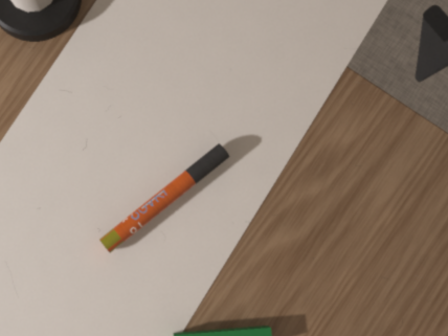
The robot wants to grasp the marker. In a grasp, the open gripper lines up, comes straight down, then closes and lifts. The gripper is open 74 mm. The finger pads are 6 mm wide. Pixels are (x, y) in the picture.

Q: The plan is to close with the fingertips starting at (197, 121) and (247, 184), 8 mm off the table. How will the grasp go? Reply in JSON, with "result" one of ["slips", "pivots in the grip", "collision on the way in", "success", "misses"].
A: {"result": "success"}
